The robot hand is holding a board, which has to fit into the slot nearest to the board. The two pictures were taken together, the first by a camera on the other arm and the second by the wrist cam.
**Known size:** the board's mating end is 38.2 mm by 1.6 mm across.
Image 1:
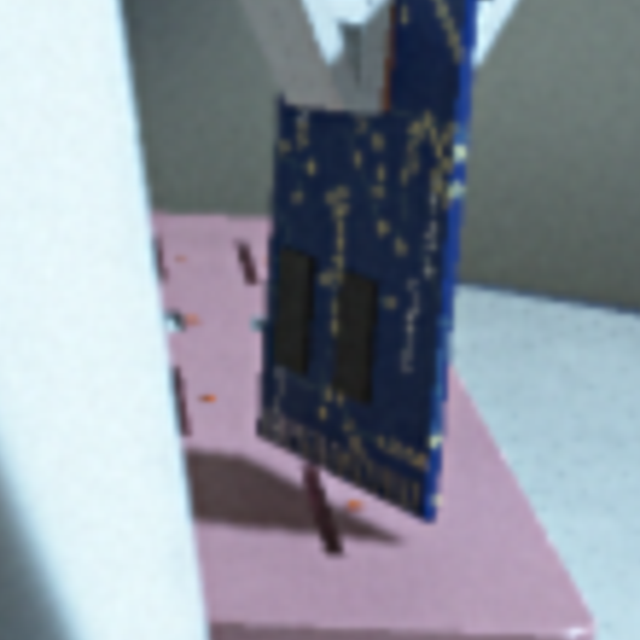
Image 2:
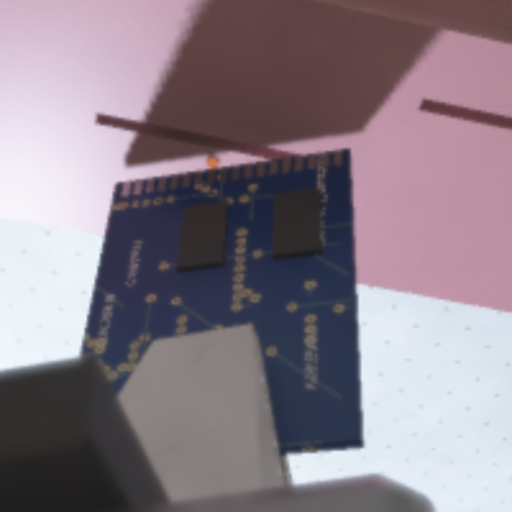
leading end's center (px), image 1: (342, 477)
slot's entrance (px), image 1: (320, 505)
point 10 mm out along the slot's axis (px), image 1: (326, 418)
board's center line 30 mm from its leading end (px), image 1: (361, 211)
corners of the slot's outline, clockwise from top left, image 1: (297, 461), (316, 461), (345, 555), (325, 554)
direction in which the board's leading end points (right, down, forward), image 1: [-0.06, 0.96, 0.29]
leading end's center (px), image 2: (231, 169)
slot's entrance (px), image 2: (217, 142)
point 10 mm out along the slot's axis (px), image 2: (213, 182)
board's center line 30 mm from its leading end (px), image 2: (219, 304)
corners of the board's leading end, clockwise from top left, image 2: (115, 182), (349, 147), (351, 155), (118, 189)
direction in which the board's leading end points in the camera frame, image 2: [0.05, -0.75, 0.66]
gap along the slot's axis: 3 mm
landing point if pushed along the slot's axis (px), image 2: (231, 159)
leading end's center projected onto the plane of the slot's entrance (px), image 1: (340, 499)

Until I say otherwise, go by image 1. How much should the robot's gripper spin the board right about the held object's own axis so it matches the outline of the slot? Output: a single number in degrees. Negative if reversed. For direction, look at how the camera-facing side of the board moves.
-24.4

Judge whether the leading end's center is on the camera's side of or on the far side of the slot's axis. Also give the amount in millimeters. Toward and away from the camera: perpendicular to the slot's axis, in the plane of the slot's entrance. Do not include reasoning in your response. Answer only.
far side, 3 mm

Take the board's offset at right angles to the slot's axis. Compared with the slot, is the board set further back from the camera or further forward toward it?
Further back

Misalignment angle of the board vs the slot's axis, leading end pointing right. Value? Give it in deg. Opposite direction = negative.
0.0

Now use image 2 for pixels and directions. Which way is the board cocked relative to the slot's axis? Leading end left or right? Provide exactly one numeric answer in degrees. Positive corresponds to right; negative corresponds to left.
0.0

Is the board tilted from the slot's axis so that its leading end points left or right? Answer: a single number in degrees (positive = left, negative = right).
0.0

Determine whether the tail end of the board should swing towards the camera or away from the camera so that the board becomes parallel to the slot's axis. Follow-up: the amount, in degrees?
0.0 degrees
